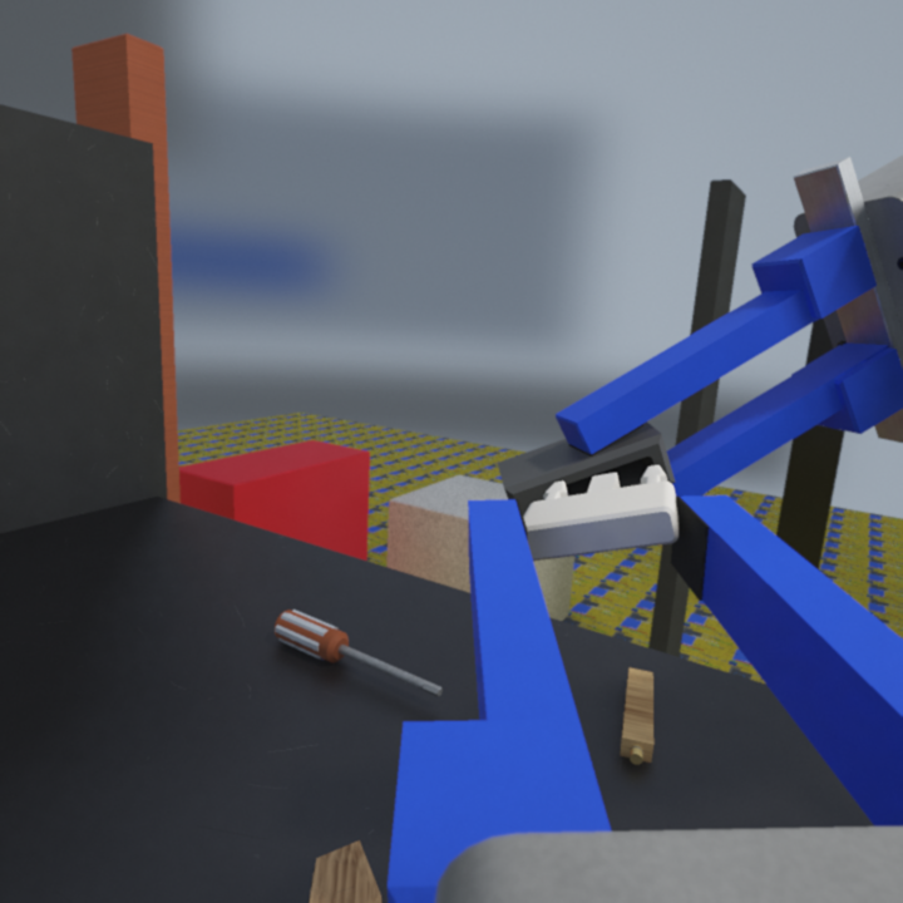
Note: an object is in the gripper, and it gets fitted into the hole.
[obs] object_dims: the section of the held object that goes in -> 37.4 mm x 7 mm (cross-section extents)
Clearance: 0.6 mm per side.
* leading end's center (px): (607, 484)
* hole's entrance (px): (599, 485)
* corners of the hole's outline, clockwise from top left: (541, 493), (651, 454), (657, 476), (548, 514)
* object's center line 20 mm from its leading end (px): (601, 505)
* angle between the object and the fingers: 18°
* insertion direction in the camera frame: [-0.01, -0.29, 0.96]
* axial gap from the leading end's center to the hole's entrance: 13.3 mm
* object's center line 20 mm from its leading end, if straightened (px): (623, 507)
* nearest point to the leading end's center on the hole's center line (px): (608, 498)
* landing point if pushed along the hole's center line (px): (597, 471)
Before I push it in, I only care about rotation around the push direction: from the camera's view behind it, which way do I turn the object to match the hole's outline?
Counterclockwise
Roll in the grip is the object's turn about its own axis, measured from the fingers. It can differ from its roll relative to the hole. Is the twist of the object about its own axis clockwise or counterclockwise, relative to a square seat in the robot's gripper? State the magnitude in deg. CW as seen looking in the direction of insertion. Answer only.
14° counterclockwise
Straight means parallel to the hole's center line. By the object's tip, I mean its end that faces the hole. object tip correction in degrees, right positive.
-18
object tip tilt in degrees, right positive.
18
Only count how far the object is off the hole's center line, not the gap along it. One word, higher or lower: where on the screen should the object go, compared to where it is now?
lower
